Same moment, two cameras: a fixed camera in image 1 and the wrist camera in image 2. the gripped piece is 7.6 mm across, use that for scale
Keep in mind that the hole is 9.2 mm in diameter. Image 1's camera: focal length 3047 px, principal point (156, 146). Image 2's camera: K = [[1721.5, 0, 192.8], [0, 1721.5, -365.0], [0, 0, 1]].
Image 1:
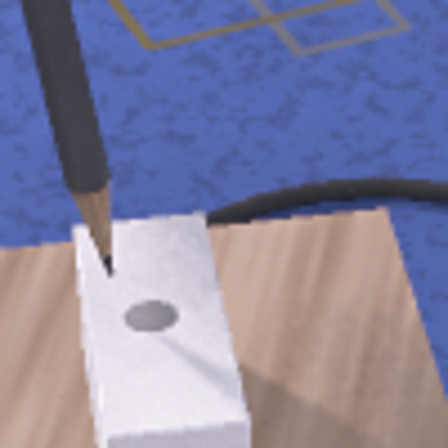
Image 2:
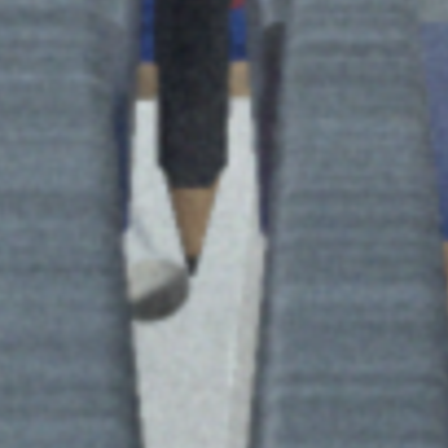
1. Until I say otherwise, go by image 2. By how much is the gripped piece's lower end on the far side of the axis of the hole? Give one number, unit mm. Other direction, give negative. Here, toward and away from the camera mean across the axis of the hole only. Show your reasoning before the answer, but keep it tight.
Image 2: lower end at (192, 274), hole at (151, 289)
Image 1: lower end at (111, 275), hole at (151, 316)
Let g be the gap along the axis, d the offset away from image 2's camera, and s the offset to the right in image 2
s ≈ 4.8 mm
In image 2 it looks 0.7 mm out along the axis: 0.67 g + 0.74 d - 0.01 s = 0.7
In image 1 it looks 7.1 mm out along the axis: 0.82 g - 0.55 d - 0.19 s = 7.1
Solving: g = 6.5 mm, d = -4.9 mm
=> -4.9
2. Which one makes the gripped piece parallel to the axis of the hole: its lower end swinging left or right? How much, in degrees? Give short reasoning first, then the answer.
Lower end at (192, 274)
30 mm back along its center line: (192, 82)
If it were straight, that would be at (156, 68)
The difference has a component of 32.8 px right
At about 9.8 px/mm, that's 32.8 / 9.8 = 3.3 mm
Its rear end leans asin(3.3 / 30) = 6° that way, so its lower end points left
=> right, 6°
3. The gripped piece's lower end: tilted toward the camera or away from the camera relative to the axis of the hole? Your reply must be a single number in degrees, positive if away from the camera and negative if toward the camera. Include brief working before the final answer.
If it were straight, the gripped piece would be seen about 42° from end-on
It's seen about 37° from end-on
Its rear end leans 42 - 37 = 5° toward the camera, so its lower end points away from the camera
=> 5
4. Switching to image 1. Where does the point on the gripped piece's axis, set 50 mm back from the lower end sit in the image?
(47, 10)
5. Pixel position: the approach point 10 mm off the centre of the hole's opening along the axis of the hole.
(147, 266)
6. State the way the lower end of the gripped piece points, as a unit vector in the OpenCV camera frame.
[0.19, 0.86, 0.48]
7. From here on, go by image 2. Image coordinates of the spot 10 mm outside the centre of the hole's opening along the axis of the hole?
(139, 227)
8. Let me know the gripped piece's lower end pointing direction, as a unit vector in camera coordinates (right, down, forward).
[0.00, 0.85, 0.53]
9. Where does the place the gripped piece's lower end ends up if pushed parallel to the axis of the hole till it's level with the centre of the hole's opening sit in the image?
(199, 315)
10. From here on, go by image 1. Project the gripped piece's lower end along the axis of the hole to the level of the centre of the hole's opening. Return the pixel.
(113, 308)
